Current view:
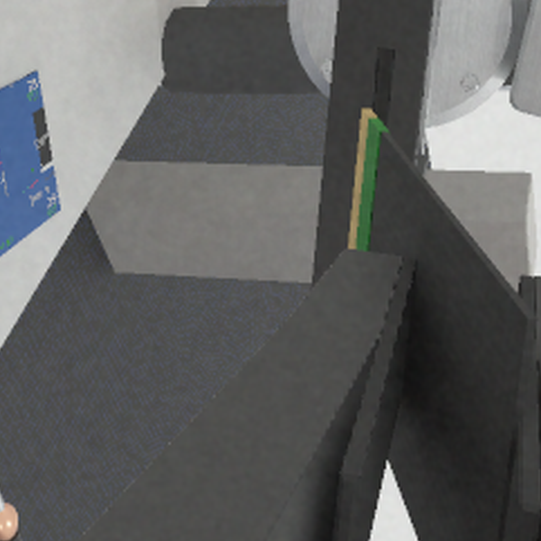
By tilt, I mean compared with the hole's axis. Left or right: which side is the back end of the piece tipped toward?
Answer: Right

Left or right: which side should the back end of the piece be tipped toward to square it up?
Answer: Left
